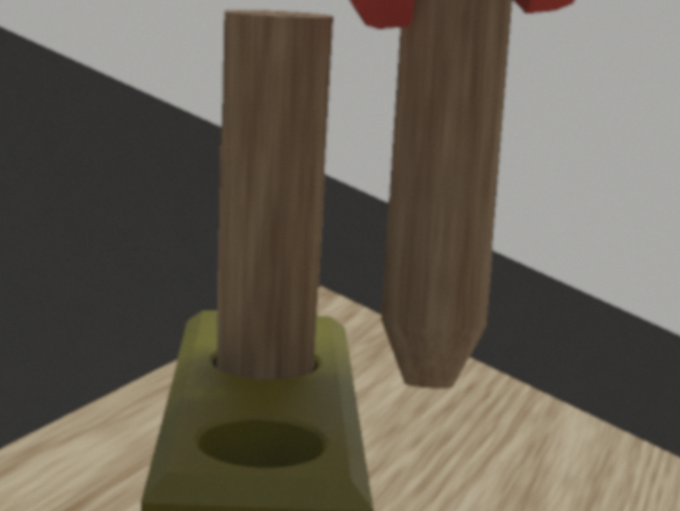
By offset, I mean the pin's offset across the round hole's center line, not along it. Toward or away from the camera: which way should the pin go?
Toward the camera

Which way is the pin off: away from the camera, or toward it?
away

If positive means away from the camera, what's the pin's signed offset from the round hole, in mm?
+16.0 mm

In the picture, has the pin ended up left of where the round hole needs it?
No

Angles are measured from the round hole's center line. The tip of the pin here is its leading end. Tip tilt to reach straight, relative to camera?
13° away from the camera.

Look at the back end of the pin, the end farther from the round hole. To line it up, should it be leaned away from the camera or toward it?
Toward it

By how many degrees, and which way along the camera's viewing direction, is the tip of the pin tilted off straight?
13° toward the camera
